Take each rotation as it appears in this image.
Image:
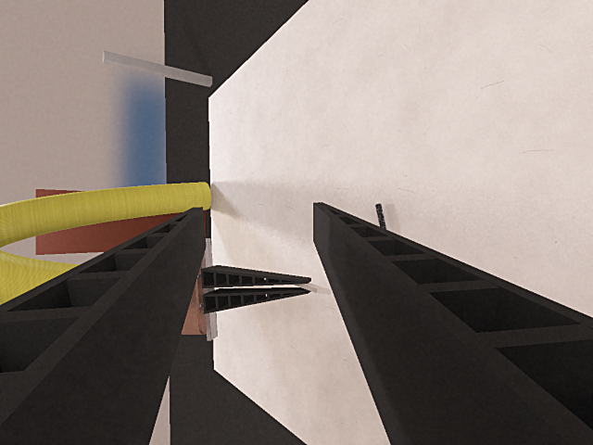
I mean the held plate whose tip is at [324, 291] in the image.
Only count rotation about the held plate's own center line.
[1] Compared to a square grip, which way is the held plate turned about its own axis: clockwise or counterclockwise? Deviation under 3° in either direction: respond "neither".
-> Clockwise
